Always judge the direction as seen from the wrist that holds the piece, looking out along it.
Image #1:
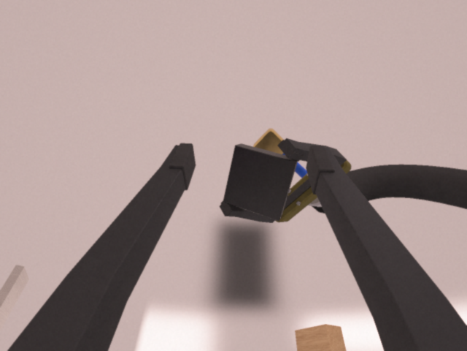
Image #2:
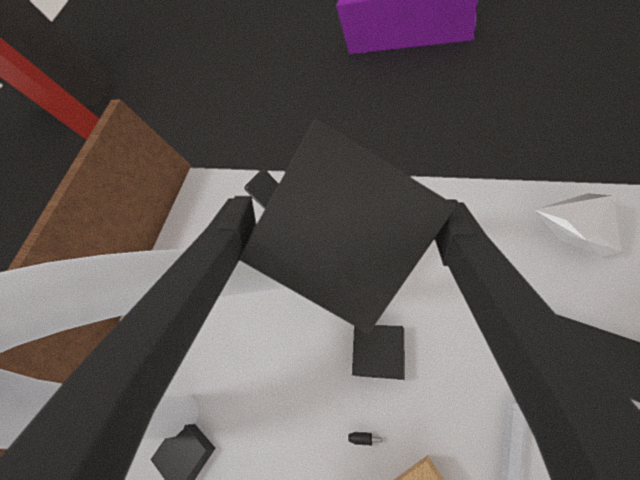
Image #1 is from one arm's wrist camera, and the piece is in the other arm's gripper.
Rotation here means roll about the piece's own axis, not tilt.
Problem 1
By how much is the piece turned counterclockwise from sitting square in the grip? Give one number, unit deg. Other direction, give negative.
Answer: -30
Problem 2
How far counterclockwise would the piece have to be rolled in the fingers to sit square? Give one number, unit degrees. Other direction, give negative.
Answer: +30
